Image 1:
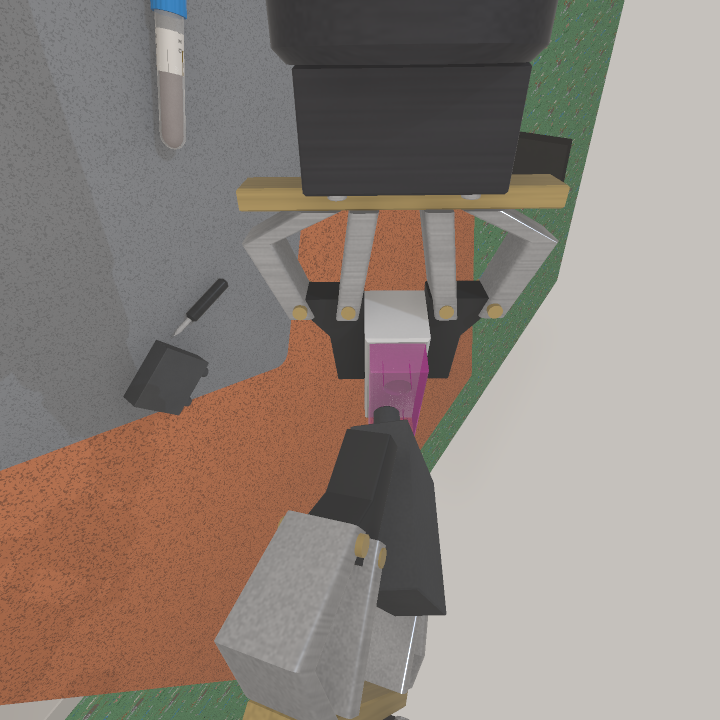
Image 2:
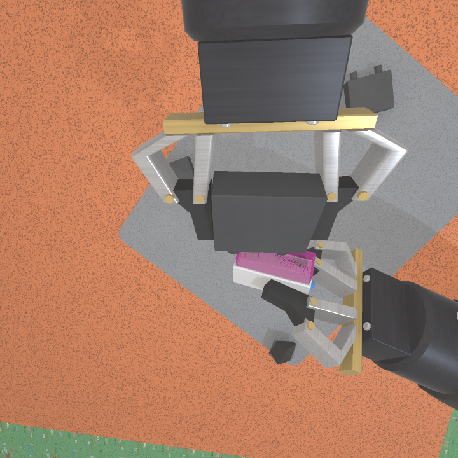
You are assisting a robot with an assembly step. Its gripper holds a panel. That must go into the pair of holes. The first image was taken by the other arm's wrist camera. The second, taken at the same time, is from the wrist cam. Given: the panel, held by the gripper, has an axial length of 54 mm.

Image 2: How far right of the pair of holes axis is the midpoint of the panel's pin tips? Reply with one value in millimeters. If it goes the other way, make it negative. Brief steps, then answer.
Leading end at (257, 249), pair of holes at (275, 254)
Gap along the axis ≈ 1.9 mm
Pushed straight in, it lands at (257, 251)
Its miss has a component of 19.0 px left
Scale that way ≈ 1.62 px/mm
Offset = 19.0 / 1.62 = 11.7 mm
Answer: -11.7
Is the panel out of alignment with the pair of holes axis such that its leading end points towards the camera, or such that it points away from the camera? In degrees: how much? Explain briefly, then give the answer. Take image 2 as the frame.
Leading end at (257, 249)
50 mm back along its center line: (267, 190)
If it were straight, that would be at (264, 190)
The difference has a component of 1.1 px away from the camera
At about 1.47 px/mm, that's 1.1 / 1.47 = 0.7 mm
Its tail end leans asin(0.7 / 50) = 1° that way, so its leading end points towards the camera
Answer: towards, 1°
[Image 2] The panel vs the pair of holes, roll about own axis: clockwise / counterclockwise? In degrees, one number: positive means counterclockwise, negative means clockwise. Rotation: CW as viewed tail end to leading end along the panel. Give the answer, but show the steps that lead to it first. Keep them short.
Across its leading end, its midline runs from (226, 248) to (288, 250)
Matched to the pair of holes, that would run from (228, 242) to (287, 257)
So it's rolled about 16° counterclockwise
Answer: 16
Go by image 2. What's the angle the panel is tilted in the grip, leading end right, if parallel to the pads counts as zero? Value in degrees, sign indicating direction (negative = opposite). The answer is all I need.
-3
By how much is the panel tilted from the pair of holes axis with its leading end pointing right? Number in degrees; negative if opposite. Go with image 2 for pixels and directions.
-1
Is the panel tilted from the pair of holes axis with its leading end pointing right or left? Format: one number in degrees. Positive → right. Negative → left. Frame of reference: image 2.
-1
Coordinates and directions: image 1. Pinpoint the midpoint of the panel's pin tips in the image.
(396, 432)
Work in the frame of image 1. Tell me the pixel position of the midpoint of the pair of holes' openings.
(395, 411)
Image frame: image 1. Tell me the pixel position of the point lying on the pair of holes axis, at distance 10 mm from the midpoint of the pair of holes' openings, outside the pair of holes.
(396, 438)
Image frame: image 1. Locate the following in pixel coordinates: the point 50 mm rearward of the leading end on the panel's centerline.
(403, 589)
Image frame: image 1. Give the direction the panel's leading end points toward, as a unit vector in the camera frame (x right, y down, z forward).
[0.01, -0.80, 0.60]
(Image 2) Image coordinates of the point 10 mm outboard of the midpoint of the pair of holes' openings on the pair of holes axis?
(278, 245)
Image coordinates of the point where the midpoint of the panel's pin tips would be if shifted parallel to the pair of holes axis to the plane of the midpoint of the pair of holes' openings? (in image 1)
(395, 427)
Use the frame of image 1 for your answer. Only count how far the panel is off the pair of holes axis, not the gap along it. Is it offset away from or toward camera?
Away
